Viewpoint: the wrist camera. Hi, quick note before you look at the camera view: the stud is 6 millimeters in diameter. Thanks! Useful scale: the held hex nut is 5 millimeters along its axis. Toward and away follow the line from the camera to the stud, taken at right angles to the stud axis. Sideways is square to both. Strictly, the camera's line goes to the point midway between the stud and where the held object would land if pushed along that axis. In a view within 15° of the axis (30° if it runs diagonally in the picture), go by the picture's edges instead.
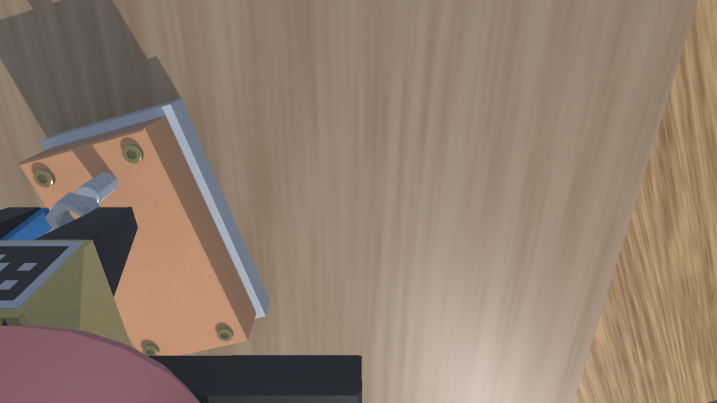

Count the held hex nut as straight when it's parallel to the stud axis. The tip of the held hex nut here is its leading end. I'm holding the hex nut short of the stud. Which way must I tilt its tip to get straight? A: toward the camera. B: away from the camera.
B

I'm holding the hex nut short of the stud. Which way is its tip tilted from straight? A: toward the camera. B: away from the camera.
A

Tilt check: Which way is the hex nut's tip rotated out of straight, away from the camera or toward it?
The tip is rotated 3° toward the camera.

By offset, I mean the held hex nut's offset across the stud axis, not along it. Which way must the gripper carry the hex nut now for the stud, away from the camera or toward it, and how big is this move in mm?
Away from the camera, 4.2 mm.
